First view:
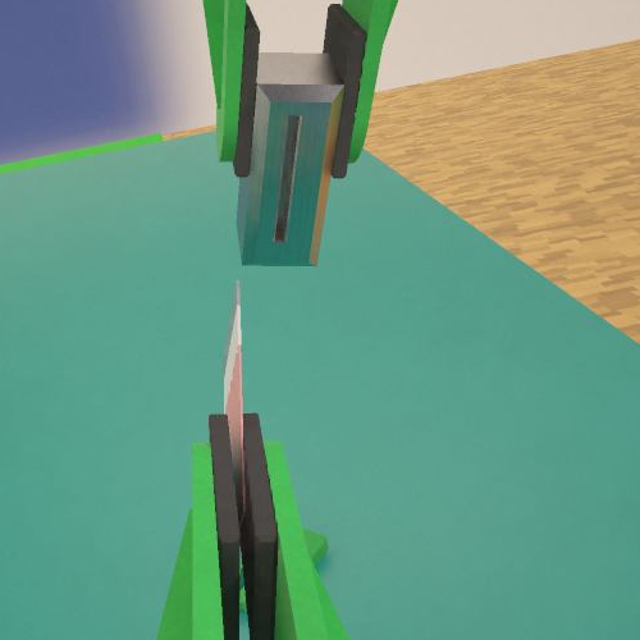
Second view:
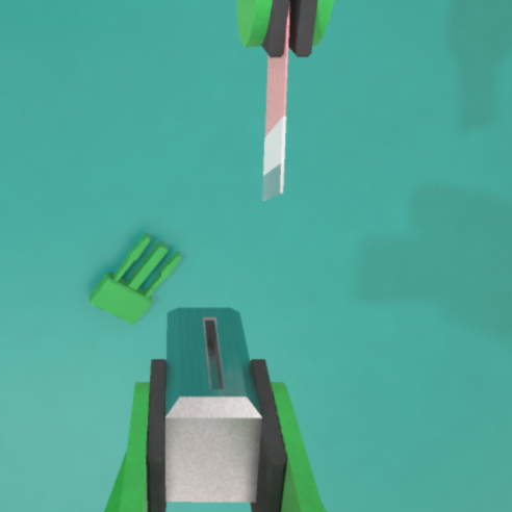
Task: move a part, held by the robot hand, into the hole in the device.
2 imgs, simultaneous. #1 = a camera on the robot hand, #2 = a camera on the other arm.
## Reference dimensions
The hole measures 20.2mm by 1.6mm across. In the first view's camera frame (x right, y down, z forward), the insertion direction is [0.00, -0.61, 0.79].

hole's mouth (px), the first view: [286, 182]
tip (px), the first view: [230, 321]
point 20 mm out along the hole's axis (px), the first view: [305, 251]
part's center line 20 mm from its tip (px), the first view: [233, 452]
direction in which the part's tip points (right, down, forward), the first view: [0.03, -0.84, 0.54]
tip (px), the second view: [271, 197]
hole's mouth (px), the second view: [213, 349]
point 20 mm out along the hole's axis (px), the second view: [217, 218]
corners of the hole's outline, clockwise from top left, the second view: [204, 318], [214, 318], [223, 387], [211, 387]
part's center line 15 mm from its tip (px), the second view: [275, 93]
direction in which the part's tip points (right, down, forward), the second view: [-0.02, 0.99, 0.12]
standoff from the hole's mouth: 0.0194 m
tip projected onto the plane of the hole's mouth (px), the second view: [263, 313]
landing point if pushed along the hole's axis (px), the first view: [223, 250]
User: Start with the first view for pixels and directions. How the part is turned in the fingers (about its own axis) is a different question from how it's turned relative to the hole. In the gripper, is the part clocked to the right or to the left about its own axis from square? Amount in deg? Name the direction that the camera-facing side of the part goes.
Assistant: right, 4 degrees
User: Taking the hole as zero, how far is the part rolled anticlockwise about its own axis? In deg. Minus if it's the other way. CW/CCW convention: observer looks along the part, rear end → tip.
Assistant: -1
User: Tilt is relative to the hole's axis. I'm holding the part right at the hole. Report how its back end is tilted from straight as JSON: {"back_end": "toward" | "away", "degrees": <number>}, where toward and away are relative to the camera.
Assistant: {"back_end": "away", "degrees": 19}
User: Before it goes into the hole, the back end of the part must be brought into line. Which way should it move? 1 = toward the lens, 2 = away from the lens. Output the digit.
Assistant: 1
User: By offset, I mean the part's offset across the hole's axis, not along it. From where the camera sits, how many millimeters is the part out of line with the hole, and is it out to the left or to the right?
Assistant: 11.4 mm, to the left
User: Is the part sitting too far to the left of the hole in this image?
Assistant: Yes
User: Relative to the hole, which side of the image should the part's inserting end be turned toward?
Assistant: Left
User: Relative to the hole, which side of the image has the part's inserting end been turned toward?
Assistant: Right
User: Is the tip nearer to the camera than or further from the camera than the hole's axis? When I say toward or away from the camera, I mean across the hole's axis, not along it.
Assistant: further
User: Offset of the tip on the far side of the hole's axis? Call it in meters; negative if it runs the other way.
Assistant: 0.0095
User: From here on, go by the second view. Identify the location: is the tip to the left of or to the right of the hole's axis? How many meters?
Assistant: right, 0.0074 m
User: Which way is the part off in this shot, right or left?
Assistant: It's off to the right.
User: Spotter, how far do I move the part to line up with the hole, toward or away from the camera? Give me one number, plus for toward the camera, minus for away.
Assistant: +12.8 mm
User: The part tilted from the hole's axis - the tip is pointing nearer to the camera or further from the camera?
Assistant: nearer
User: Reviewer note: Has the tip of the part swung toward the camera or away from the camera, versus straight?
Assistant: The tip has swung 20° toward the camera.
